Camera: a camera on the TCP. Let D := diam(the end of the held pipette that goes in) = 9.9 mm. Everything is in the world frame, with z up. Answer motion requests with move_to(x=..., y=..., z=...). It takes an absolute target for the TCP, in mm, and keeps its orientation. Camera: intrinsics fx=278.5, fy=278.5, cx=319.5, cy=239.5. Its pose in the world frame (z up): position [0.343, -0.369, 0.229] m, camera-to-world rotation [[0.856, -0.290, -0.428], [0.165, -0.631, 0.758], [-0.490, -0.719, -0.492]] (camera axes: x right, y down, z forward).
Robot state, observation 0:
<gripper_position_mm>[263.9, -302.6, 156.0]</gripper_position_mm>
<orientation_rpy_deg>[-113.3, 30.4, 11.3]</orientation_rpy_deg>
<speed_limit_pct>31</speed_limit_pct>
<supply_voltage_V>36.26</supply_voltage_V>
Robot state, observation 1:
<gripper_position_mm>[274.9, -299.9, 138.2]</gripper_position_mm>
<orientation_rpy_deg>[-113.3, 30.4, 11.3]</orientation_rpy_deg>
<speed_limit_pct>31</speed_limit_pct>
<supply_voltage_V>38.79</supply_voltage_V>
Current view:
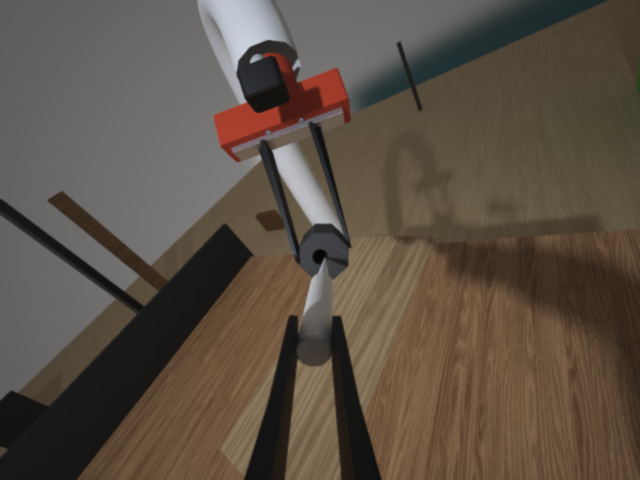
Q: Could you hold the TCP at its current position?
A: move_to(x=274.9, y=-299.9, z=138.2)
